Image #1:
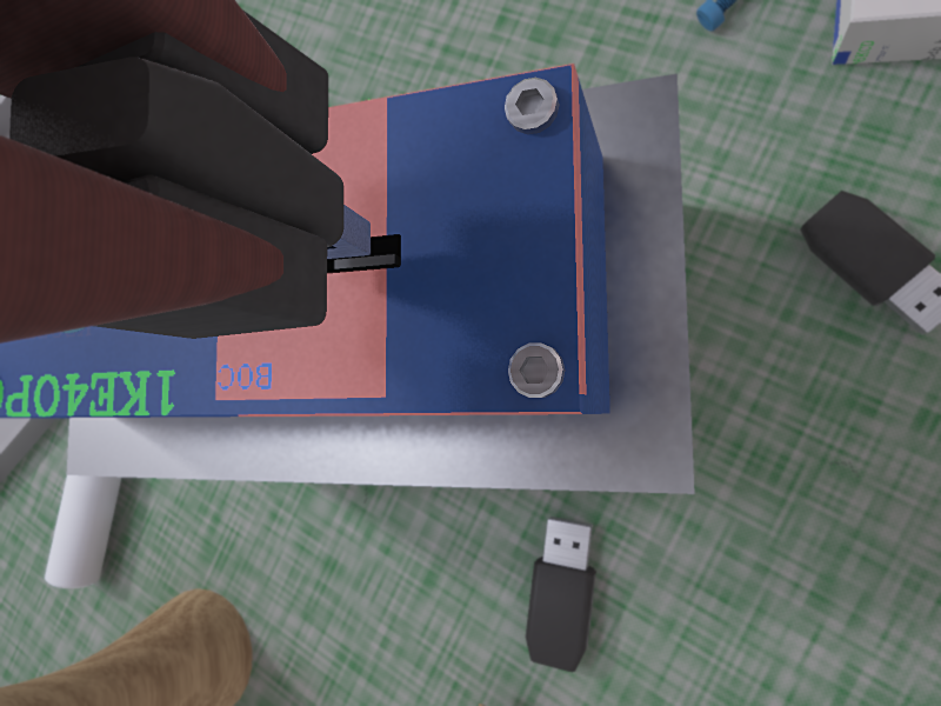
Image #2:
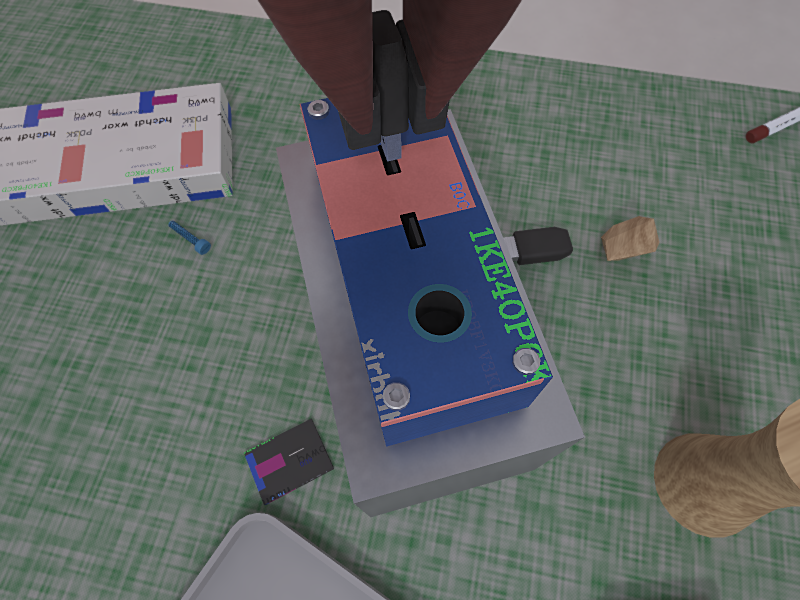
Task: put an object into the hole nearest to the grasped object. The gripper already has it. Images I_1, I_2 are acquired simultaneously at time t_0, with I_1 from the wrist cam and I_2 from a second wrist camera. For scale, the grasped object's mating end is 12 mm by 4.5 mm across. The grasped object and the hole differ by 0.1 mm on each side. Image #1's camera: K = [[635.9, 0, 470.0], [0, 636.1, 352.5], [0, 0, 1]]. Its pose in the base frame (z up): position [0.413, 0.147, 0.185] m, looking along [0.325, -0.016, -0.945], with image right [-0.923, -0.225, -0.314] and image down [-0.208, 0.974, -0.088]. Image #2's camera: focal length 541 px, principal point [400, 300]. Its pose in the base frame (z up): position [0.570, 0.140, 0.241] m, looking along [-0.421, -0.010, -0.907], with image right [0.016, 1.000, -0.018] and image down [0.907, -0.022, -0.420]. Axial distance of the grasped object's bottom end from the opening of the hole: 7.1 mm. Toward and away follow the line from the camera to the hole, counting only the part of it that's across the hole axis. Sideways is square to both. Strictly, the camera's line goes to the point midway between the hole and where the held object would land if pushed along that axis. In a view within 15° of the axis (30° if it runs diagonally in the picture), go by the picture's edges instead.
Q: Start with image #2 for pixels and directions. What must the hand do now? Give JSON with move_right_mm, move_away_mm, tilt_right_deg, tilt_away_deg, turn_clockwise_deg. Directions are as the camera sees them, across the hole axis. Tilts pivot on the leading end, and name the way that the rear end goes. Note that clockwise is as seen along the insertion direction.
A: {"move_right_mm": -0.3, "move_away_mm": 1.0, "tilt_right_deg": 0, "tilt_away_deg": -3, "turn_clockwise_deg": 1}
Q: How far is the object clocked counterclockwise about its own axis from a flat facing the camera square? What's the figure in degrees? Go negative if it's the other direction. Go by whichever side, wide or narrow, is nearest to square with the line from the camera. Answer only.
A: +13
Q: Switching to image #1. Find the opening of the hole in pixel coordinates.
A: [361, 254]
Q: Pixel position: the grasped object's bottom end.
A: [329, 242]
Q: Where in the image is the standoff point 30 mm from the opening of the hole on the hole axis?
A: [215, 181]
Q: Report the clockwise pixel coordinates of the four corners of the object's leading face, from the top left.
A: [288, 230], [371, 221], [371, 255], [288, 262]
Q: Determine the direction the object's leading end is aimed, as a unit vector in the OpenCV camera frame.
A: [0.26, 0.08, 0.96]
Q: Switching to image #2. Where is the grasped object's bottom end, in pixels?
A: [389, 145]
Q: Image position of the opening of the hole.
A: [389, 158]
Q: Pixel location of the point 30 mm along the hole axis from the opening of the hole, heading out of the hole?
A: [385, 83]
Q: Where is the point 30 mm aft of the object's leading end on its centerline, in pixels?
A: [384, 59]
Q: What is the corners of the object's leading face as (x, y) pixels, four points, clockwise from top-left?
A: [377, 133], [391, 130], [402, 158], [387, 162]
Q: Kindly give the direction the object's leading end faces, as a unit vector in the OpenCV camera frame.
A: [0.02, 0.47, 0.88]
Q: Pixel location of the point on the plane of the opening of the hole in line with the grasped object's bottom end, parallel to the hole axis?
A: [390, 161]
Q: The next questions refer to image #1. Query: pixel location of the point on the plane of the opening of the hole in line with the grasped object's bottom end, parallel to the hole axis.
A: [355, 255]
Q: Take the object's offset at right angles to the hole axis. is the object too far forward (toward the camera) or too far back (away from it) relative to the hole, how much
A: too far back, 0.9 mm
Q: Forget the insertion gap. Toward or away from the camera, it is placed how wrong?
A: Too far away from the camera
